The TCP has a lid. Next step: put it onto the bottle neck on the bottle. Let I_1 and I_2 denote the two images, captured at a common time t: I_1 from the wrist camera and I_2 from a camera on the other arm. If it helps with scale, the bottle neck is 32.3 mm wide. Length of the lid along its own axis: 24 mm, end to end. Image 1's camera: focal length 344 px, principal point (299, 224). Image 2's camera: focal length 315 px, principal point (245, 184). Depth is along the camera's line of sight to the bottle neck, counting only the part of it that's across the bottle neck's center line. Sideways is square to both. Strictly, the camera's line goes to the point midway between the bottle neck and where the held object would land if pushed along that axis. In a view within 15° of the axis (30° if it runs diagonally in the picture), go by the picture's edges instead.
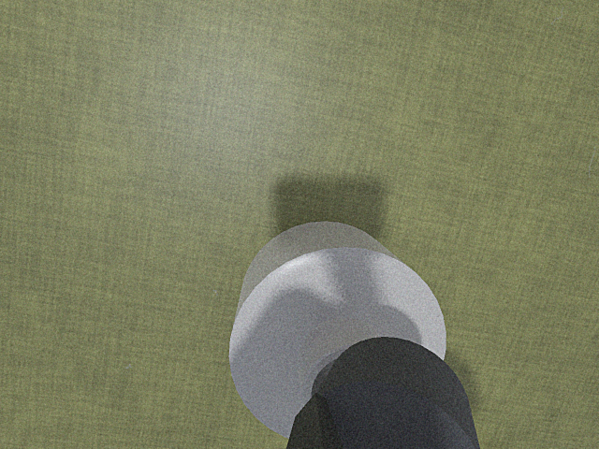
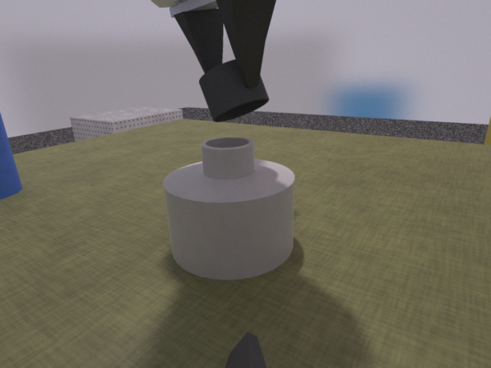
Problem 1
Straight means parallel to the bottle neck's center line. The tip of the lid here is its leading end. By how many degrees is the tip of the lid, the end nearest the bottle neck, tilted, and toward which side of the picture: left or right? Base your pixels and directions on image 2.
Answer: 18.0° to the right

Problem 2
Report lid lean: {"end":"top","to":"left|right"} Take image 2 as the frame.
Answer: {"end":"top","to":"left"}

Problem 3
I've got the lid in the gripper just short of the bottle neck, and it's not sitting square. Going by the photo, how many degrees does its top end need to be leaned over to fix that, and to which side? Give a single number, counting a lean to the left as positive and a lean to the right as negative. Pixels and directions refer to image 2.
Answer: -18.0°

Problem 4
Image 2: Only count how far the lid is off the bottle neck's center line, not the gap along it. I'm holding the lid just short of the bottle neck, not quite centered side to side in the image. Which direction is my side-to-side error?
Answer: Rightward.

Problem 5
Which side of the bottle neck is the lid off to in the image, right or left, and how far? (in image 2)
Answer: Right, 9.2 mm

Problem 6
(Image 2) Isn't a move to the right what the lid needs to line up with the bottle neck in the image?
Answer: No

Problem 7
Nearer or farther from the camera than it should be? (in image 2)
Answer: farther

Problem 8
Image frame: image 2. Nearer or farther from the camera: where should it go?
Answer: nearer

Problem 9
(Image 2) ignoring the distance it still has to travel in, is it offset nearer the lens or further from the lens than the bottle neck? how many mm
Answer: further from the lens, 6.0 mm

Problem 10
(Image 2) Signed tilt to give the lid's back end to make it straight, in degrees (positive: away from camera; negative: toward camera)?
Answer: -18.6°

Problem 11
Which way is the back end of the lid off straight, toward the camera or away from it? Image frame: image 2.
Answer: Away from the camera, by 18.6°.
